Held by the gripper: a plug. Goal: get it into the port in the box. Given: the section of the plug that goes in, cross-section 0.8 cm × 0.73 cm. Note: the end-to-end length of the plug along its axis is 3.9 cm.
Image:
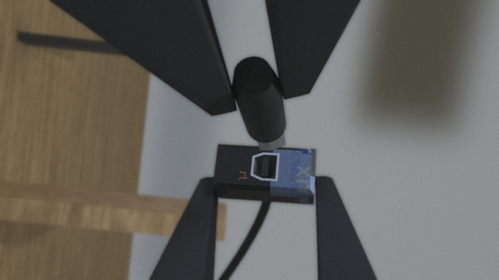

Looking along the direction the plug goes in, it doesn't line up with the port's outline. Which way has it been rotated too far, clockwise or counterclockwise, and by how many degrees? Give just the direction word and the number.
counterclockwise 24.8
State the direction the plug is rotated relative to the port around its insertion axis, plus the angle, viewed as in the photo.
counterclockwise, 24.8°
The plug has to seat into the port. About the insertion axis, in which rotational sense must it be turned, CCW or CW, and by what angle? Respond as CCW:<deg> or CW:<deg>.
CW:24.8
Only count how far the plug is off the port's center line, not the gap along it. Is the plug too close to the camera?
Yes.
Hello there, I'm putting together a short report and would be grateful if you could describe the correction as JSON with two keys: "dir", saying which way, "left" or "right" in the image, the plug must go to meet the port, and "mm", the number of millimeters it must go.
{"dir": "left", "mm": 3.5}
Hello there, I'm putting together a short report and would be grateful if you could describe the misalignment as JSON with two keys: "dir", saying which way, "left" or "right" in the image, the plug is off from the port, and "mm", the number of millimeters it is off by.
{"dir": "right", "mm": 3.5}
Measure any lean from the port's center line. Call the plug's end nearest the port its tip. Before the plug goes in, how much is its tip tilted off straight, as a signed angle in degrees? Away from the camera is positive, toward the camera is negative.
+2.0°
